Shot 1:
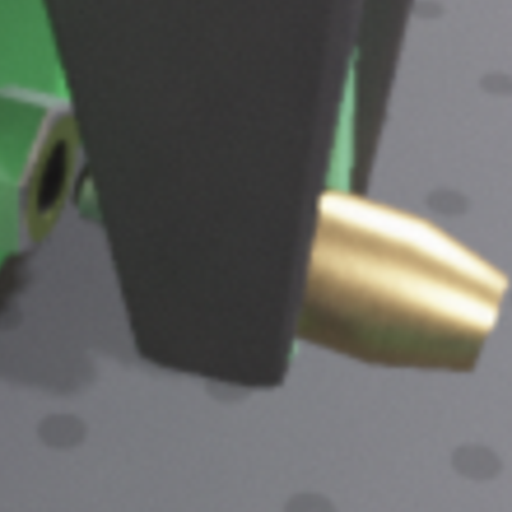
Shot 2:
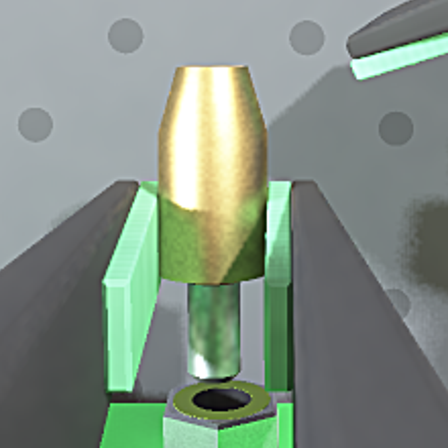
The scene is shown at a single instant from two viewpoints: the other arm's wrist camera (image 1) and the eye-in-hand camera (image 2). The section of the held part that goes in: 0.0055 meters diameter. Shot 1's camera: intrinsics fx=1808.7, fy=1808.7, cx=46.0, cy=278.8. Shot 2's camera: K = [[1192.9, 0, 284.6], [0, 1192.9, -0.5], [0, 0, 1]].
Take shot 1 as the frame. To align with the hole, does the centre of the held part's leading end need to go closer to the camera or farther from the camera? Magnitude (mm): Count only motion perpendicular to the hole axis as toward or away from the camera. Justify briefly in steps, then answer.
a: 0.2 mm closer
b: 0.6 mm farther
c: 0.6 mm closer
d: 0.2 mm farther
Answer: Shot 1: tip at (82, 181), hole at (52, 178)
Shot 2: tip at (214, 378), hole at (221, 399)
Let g be the gap along the axis, d the offset away from shot 1's camera, and s the offset downward in shot 1
s ≈ -0.4 mm
In shot 1 it looks 2.3 mm out along the axis: 0.95 g + 0.3 d = 2.3
In shot 2 it looks -0.7 mm across the axis (right is positive): -0.73 d + 0.69 s = -0.7
Solving: g = 2.2 mm, d = 0.6 mm
So: c
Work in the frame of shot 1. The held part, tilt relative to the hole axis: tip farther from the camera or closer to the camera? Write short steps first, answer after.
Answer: If it were straight, the held part would be seen about 73° from end-on
It's seen about 78° from end-on
Its rear end leans 78 - 73 = 5° farther from the camera, so its tip points closer to the camera
So: closer
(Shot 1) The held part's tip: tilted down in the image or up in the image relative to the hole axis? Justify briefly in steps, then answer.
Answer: Tip at (82, 181)
30 mm back along its center line: (456, 313)
If it were straight, that would be at (464, 283)
The difference has a component of 30.7 px down in the image
At about 13.67 px/mm, that's 30.7 / 13.67 = 2.2 mm
Its rear end leans asin(2.2 / 30) = 4° that way, so its tip points up in the image
So: up
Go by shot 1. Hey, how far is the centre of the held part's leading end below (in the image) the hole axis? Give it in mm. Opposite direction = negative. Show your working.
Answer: Tip at (82, 181), hole at (52, 178)
Gap along the axis ≈ 2.2 mm
Pushed straight in, it lands at (56, 174)
Its miss has a component of 5.0 px up in the image
Scale that way ≈ 12.9 px/mm
Offset = 5.0 / 12.9 = 0.4 mm
So: -0.4
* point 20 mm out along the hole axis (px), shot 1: (300, 245)
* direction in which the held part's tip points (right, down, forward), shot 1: [-0.92, -0.34, 0.22]
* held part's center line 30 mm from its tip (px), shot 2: (212, 90)
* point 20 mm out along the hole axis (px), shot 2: (220, 210)
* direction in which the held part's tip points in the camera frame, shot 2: [0.01, 1.00, -0.03]
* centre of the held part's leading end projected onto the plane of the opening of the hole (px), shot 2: (214, 399)
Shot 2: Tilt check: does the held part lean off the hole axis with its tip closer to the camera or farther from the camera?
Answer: closer
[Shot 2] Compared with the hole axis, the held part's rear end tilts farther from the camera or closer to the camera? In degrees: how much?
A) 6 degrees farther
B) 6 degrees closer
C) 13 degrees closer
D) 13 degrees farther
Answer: A
